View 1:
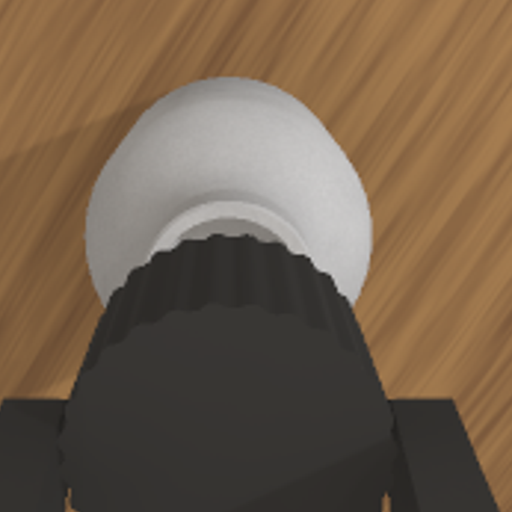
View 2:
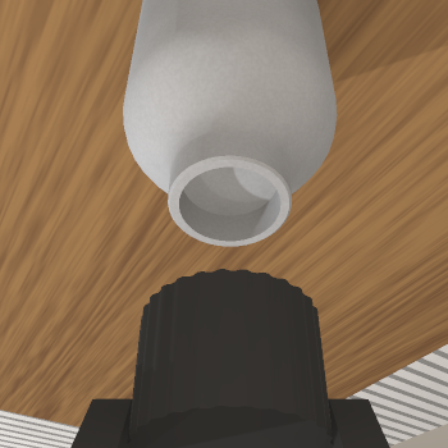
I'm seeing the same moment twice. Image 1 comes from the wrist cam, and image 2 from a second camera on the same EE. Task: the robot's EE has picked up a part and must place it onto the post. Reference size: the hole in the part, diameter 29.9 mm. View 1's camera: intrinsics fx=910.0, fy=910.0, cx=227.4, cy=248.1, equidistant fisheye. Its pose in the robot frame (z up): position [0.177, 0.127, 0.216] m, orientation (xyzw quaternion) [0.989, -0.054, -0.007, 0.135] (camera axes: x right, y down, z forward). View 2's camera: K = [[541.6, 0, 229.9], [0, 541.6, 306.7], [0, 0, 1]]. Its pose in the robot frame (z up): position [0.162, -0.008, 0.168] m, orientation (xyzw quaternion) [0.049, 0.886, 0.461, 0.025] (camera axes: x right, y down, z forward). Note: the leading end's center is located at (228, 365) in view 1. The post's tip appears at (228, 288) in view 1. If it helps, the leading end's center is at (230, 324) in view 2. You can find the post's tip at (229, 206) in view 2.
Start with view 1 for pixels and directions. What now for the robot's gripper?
It's lined up and straight, so slide it straight on.
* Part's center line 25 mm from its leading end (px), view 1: (227, 460)
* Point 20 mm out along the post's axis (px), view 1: (228, 332)
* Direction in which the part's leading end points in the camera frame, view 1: [0.00, -0.27, 0.96]
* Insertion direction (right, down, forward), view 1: [0.00, -0.27, 0.96]
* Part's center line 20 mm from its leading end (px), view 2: (230, 418)
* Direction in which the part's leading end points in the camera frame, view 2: [0.00, -0.81, 0.58]
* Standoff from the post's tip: 32.7 mm
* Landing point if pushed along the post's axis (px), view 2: (230, 207)
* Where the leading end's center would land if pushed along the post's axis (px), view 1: (228, 286)
